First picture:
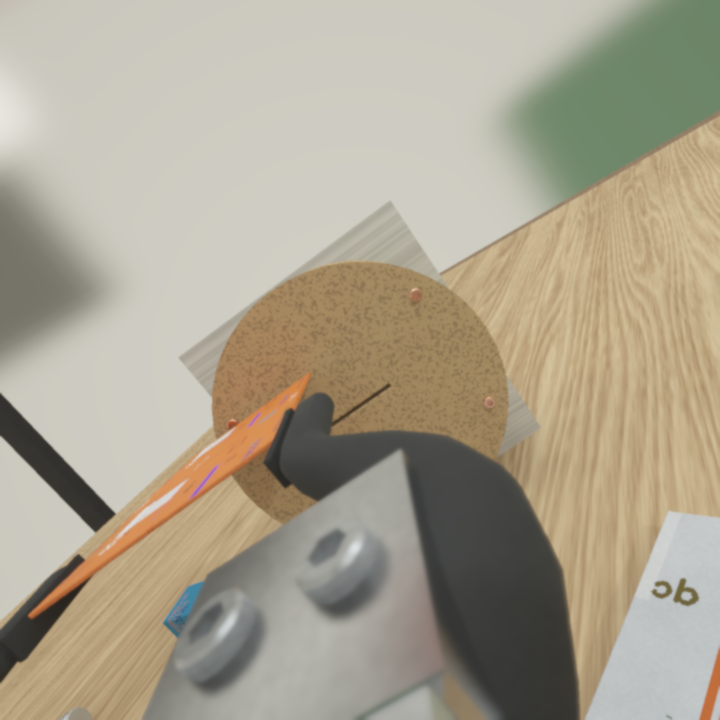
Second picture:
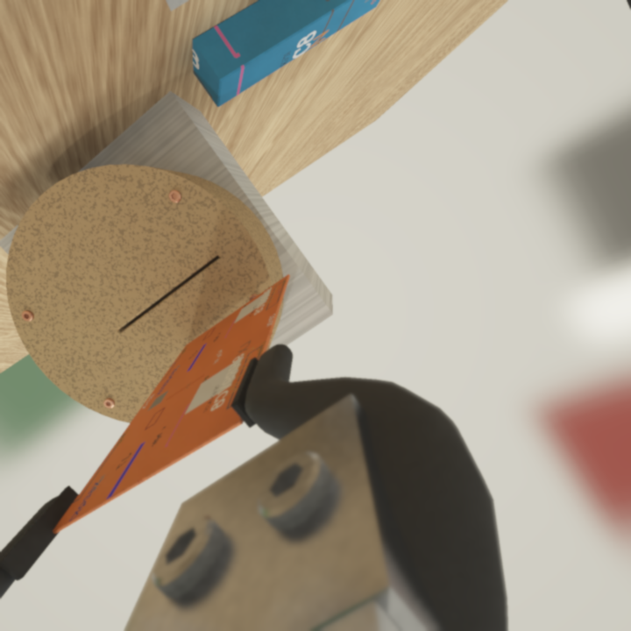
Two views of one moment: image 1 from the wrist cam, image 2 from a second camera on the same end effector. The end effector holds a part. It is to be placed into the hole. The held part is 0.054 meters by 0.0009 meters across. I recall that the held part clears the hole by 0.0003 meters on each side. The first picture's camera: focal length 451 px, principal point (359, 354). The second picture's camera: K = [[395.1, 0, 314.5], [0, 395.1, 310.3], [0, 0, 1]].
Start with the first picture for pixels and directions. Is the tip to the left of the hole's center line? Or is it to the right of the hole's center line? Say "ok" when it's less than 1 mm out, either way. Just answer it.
left

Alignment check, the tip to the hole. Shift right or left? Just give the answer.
right

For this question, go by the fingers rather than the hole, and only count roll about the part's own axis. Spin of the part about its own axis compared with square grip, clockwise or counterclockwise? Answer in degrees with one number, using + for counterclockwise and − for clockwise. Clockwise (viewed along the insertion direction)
+0.5

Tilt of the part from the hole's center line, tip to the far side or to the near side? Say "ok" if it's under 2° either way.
far side

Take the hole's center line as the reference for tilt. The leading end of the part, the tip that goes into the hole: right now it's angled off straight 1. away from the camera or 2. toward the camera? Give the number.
1
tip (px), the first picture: (250, 416)
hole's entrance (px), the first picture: (330, 426)
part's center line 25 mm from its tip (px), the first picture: (234, 434)
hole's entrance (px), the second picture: (167, 295)
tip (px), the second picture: (235, 311)
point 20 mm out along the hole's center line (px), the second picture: (145, 308)
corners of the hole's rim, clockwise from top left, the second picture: (119, 329), (215, 256), (217, 259), (121, 331)
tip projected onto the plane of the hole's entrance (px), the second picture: (237, 309)
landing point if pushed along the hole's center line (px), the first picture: (252, 413)
